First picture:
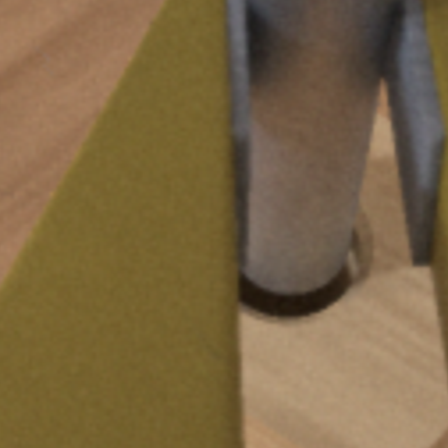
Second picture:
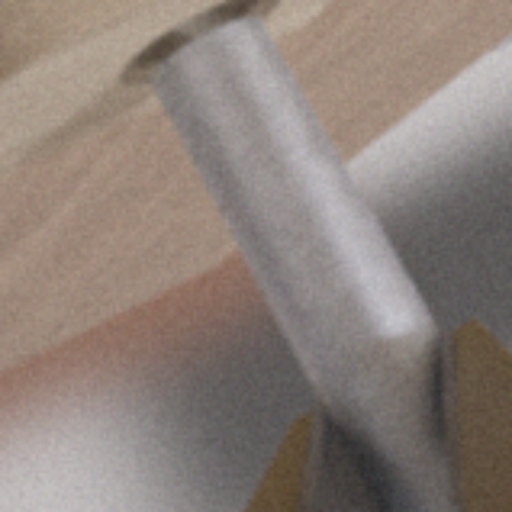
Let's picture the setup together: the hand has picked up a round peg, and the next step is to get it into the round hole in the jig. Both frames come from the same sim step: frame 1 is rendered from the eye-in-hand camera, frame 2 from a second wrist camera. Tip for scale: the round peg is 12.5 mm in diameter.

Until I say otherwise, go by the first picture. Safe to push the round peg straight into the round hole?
Yes. It's lined up and straight, so push it straight in.
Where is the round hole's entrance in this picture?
[286, 243]
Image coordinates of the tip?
[289, 237]
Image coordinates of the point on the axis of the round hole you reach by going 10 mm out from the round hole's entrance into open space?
[292, 200]
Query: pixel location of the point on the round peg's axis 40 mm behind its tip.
[315, 33]
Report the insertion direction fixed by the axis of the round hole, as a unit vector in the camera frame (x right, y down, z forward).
[-0.01, 0.51, 0.86]
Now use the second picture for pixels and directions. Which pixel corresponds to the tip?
[206, 51]
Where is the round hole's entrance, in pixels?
[200, 38]
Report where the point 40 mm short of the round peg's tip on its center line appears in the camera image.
[416, 431]
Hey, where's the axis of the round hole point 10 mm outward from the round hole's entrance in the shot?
[249, 126]
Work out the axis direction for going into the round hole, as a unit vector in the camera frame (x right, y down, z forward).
[-0.48, -0.83, 0.28]
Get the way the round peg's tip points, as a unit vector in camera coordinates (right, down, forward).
[-0.48, -0.83, 0.28]
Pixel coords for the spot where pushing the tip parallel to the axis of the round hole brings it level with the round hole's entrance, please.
[199, 39]
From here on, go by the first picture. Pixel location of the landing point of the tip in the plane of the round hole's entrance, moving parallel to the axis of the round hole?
[288, 243]
